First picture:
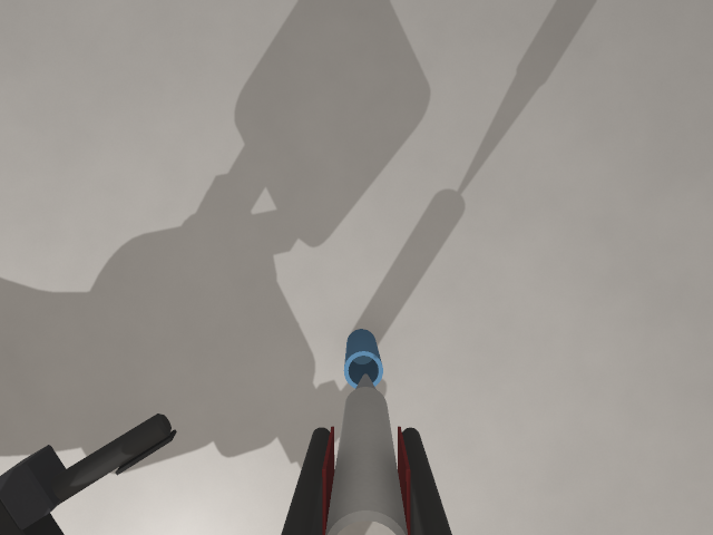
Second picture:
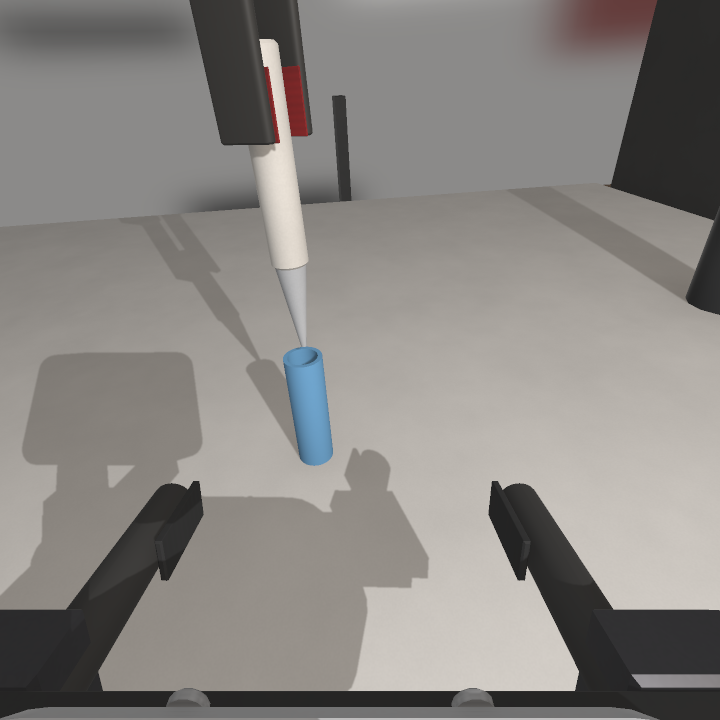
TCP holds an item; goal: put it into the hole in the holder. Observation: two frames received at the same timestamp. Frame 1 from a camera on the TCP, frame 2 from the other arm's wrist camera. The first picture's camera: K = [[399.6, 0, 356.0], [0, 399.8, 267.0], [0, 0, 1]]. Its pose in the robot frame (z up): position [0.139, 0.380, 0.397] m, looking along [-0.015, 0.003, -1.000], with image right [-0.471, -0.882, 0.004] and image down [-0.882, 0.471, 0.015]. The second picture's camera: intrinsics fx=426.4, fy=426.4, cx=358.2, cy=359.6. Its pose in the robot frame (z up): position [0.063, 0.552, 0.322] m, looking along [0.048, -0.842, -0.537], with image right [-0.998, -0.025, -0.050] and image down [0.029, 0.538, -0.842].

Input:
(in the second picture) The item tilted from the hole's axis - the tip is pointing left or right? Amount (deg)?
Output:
right, 1°
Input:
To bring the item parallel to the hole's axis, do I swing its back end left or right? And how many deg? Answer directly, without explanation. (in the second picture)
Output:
right, 1°
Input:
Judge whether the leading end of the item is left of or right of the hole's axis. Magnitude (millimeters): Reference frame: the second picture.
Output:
right, 1.2 mm
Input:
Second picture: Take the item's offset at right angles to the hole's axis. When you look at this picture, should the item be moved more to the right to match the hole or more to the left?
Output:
left
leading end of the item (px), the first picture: [365, 376]
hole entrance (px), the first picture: [363, 370]
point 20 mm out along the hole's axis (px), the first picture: [364, 385]
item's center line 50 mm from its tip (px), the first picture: [365, 424]
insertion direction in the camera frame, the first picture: [0.00, -0.01, 1.00]
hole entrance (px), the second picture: [302, 356]
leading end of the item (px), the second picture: [303, 345]
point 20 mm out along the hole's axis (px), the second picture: [296, 314]
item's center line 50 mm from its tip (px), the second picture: [284, 226]
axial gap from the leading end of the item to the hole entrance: 5.4 mm
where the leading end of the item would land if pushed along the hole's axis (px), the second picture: [305, 356]
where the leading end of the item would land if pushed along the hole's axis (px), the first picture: [365, 373]
